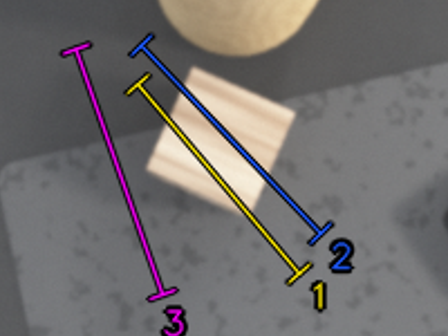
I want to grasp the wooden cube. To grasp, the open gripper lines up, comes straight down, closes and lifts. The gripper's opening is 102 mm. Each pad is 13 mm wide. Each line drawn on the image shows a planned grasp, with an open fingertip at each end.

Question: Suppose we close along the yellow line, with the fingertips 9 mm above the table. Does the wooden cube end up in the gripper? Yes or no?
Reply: Yes
